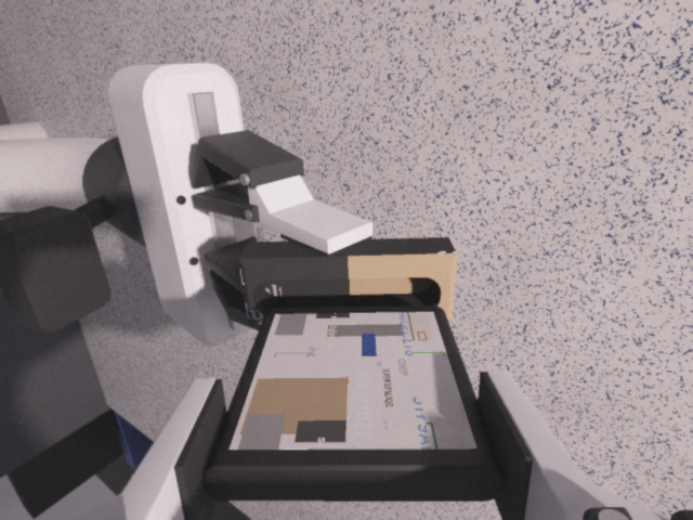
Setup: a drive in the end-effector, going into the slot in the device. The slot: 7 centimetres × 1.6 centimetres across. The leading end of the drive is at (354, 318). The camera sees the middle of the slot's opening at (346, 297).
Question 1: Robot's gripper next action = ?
Swing the drive's rear end 2.5° away from the camera, pivoting on its leading end. Shift the drive 2.8 mm left and 3.3 mm towards the camera. Then slide it straight in.
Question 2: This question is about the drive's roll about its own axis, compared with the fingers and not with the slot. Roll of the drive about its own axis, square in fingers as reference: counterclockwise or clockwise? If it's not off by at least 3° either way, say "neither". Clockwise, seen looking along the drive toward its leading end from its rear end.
neither
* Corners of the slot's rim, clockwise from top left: (251, 281), (442, 276), (439, 313), (256, 317)
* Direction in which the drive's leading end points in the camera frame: [0.02, -0.39, 0.92]
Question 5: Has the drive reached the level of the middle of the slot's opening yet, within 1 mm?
No
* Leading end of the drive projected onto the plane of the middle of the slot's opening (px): (354, 305)
